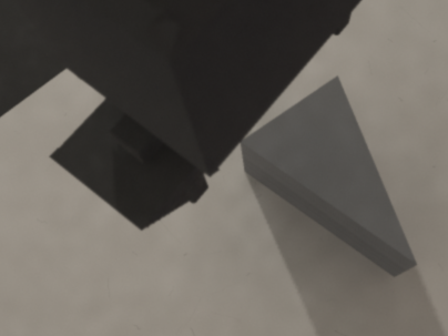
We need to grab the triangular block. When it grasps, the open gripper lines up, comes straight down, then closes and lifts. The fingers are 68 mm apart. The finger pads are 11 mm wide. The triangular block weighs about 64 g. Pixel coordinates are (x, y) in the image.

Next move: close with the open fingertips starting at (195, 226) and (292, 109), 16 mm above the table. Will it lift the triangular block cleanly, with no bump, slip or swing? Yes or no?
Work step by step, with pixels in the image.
Way in: a finger hits the triangular block at (308, 95).
Answer: No
